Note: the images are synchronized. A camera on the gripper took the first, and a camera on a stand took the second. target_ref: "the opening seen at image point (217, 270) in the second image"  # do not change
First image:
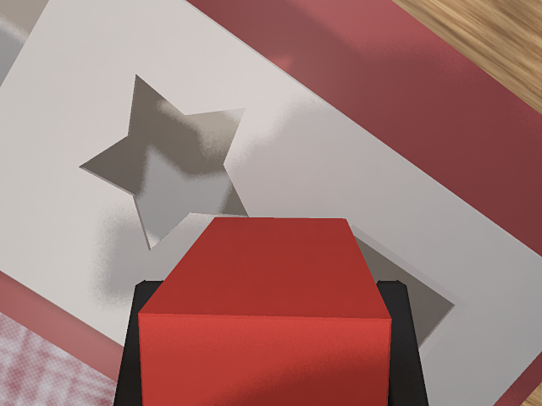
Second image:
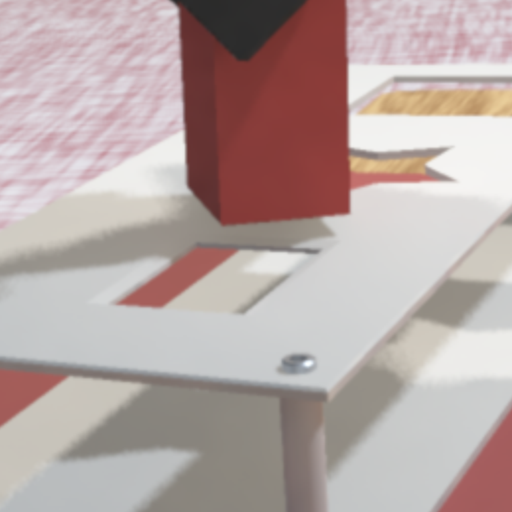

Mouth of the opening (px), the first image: (379, 305)
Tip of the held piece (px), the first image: (279, 259)
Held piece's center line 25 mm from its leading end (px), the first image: (274, 301)
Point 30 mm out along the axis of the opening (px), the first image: (414, 377)
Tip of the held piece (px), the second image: (264, 201)
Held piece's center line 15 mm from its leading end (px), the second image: (261, 103)
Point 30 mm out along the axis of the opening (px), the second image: (202, 56)
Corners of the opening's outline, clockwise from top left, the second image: (106, 299), (196, 237), (322, 244), (242, 309)
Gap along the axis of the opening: 2.8 mm
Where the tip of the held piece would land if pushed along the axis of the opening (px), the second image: (265, 218)
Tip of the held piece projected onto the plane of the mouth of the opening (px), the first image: (279, 255)
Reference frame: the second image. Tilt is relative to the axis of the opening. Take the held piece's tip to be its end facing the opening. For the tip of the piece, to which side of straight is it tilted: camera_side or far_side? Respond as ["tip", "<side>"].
["tip", "camera_side"]
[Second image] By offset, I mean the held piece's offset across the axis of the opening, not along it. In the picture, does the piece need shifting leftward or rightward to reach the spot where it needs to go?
It needs shifting leftward.
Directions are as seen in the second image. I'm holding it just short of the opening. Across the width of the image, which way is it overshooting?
To the right.
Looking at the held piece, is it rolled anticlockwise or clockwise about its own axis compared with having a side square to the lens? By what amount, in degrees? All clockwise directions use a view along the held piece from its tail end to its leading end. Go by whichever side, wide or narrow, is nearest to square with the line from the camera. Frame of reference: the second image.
12° anticlockwise
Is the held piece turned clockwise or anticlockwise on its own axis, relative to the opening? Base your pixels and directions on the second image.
Anticlockwise
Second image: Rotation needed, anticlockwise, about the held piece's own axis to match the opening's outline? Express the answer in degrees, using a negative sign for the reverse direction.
-35
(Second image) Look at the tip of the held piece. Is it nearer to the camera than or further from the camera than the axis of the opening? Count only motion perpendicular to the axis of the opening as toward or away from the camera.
Further
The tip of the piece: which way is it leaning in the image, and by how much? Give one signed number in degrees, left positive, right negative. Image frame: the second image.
2°
